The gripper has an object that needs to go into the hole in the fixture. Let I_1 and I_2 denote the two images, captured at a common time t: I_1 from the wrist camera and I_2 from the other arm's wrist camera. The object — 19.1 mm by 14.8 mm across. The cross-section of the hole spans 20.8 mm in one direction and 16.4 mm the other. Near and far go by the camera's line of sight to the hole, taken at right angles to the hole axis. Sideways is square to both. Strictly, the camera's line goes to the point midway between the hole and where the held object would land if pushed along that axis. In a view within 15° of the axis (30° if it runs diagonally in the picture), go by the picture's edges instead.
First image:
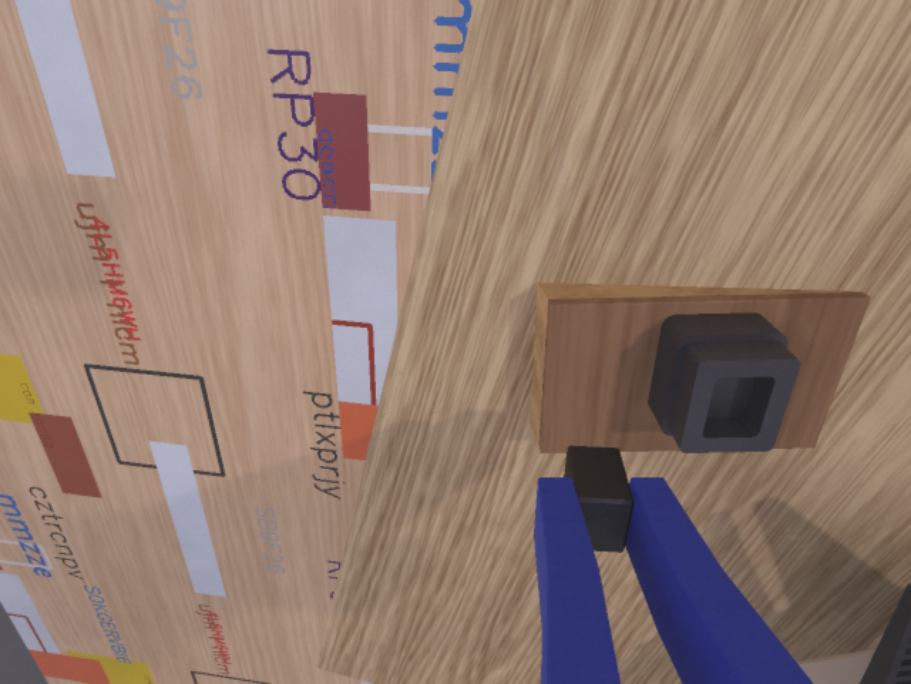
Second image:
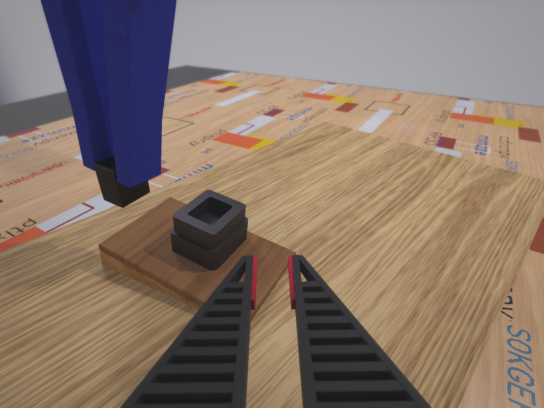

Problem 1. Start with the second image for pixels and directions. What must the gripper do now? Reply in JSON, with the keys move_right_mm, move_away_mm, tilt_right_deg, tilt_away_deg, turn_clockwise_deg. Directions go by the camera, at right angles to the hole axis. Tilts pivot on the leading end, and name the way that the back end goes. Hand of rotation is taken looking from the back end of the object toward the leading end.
{"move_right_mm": 42.4, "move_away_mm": -14.9, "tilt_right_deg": 3, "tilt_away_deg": -3, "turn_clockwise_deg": -1}
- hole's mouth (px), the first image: [737, 408]
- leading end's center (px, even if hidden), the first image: [589, 470]
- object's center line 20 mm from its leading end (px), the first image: [599, 522]
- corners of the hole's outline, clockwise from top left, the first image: [716, 378], [776, 376], [758, 437], [701, 438]
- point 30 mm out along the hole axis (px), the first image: [795, 484]
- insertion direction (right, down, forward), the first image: [0.00, -0.49, 0.87]
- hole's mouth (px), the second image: [210, 210]
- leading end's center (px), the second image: [127, 196]
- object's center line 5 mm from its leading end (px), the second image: [125, 188]
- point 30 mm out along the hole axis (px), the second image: [210, 162]
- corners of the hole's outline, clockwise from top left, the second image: [186, 214], [209, 196], [233, 206], [211, 225]
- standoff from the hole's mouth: 3 mm
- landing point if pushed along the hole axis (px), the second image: [128, 200]
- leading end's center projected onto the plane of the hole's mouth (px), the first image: [587, 463]
